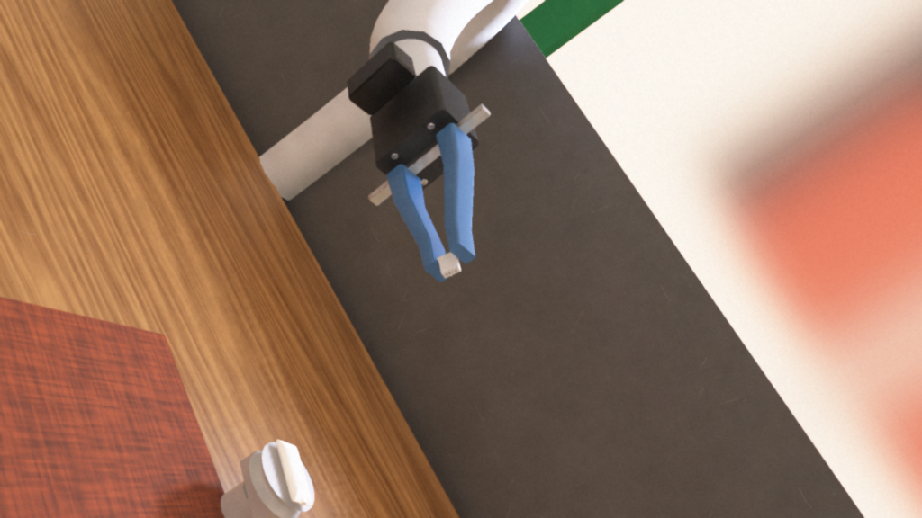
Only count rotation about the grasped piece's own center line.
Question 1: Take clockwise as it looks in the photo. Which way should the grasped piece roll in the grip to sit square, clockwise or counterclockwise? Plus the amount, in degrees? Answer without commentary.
17° counterclockwise
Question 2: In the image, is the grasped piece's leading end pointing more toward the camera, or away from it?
Toward
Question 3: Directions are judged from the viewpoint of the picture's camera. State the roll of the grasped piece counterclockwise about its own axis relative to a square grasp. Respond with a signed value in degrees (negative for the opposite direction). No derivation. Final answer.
-17
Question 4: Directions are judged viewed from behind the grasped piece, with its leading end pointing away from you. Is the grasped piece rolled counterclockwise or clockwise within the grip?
Counterclockwise
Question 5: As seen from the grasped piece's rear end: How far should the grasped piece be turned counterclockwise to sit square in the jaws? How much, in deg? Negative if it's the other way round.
-17
